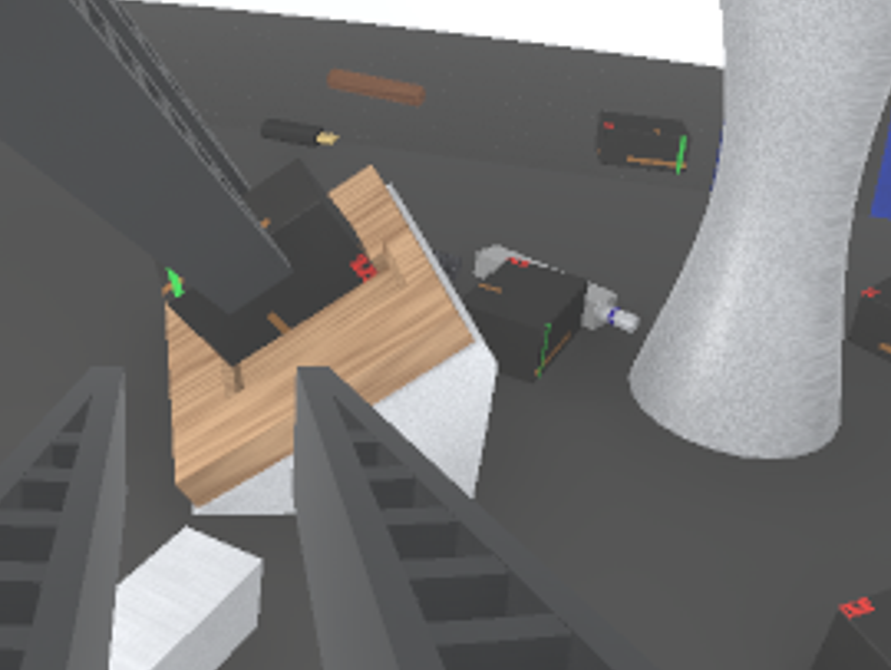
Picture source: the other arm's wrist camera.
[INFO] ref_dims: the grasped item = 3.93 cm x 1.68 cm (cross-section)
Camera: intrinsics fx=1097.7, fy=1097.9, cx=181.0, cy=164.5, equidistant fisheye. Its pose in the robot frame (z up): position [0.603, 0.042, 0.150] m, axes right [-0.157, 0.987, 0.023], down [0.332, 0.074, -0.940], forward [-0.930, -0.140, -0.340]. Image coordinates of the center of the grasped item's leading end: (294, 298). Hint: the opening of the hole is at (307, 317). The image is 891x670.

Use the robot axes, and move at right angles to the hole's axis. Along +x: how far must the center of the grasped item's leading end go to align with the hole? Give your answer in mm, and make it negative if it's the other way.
-4.3
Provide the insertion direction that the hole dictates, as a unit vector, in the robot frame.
[-0.12, 0.58, -0.81]
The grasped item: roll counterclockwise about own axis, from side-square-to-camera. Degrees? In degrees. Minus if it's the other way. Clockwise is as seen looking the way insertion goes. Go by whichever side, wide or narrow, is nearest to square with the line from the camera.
-13
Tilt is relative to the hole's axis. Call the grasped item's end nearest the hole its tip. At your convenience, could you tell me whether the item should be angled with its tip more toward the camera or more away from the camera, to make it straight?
Toward
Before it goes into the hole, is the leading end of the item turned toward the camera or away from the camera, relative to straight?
away
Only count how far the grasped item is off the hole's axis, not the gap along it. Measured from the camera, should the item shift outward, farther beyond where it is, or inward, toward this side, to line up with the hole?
Outward
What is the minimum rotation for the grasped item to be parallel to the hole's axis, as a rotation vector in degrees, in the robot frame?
[1, -13, -9]
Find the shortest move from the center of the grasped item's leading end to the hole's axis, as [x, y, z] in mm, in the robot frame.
[-4.3, -1.6, -0.6]
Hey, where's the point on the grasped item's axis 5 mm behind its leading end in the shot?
(283, 286)
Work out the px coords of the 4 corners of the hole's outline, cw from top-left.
(225, 343), (378, 246), (398, 286), (232, 390)
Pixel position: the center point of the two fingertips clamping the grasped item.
(247, 258)
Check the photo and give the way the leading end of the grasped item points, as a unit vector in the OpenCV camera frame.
[0.56, 0.63, 0.54]
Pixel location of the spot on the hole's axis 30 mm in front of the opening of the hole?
(236, 221)
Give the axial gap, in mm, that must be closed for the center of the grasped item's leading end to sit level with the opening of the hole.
8.2 mm
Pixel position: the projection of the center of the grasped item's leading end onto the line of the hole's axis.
(288, 292)
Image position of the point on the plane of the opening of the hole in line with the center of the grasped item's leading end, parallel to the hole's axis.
(313, 323)
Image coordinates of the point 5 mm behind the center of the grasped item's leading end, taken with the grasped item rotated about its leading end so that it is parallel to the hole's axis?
(283, 282)
